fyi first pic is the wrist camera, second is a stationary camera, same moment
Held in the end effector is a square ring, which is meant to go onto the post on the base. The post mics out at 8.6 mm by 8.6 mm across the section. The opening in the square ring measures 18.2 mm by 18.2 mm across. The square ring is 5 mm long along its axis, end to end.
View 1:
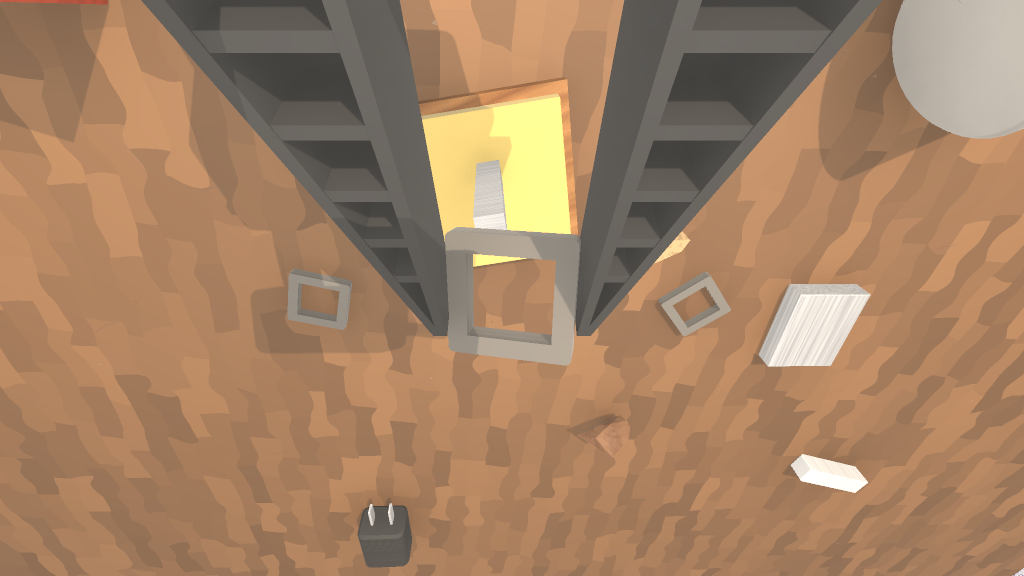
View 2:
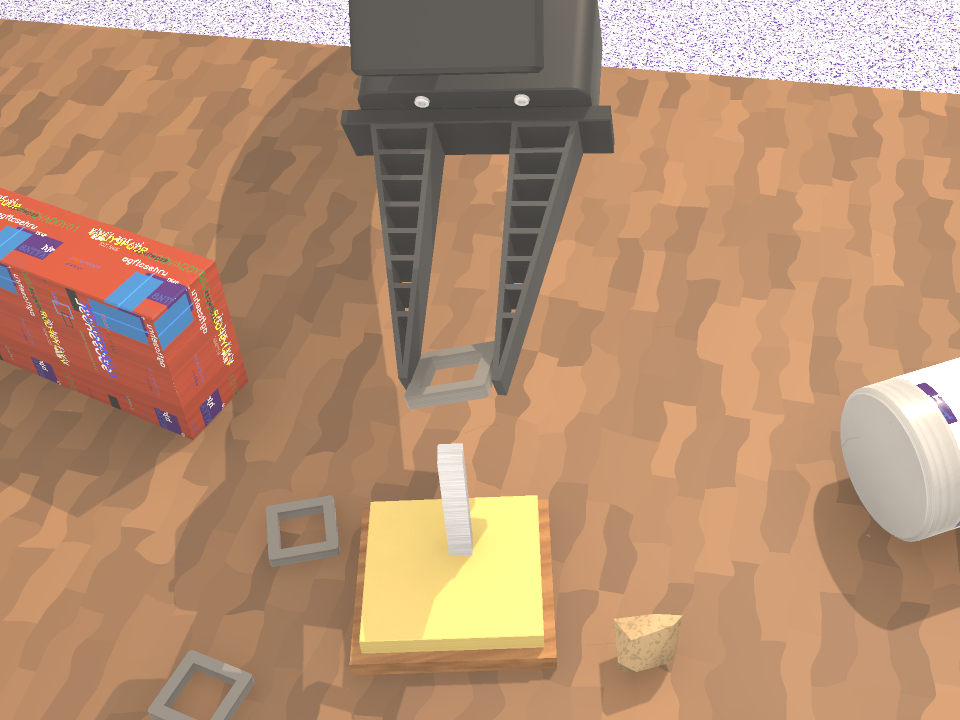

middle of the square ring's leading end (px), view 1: [514, 291]
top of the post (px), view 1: [491, 229]
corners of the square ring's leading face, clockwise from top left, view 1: [452, 226], [581, 234], [572, 355], [456, 341]
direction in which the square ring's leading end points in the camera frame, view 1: [0.22, -0.33, 0.92]
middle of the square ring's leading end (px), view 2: [456, 381]
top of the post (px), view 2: [450, 453]
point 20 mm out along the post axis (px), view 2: [445, 413]
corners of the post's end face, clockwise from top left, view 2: [437, 444], [462, 443], [462, 462], [437, 463]
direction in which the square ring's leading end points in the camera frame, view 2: [0.29, 0.84, 0.47]
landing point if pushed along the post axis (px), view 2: [463, 451]
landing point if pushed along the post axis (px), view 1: [507, 225]
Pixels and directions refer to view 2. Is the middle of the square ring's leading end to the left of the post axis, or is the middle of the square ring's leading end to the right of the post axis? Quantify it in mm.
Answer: right, 4.7 mm
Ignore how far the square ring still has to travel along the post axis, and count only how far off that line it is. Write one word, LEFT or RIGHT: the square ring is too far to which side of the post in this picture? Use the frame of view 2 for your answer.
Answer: RIGHT
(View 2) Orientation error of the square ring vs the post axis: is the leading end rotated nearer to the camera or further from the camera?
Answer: nearer
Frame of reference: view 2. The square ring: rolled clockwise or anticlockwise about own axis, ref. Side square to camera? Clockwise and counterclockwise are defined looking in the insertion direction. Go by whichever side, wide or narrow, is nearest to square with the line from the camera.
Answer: clockwise
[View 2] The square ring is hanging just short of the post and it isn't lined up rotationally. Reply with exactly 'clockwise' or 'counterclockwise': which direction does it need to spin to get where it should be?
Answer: counterclockwise
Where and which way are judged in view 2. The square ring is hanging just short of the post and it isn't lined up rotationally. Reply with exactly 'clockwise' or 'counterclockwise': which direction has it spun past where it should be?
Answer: clockwise
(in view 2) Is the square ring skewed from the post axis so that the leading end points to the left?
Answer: no
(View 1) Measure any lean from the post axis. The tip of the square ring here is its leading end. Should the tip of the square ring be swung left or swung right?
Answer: It should be swung left.
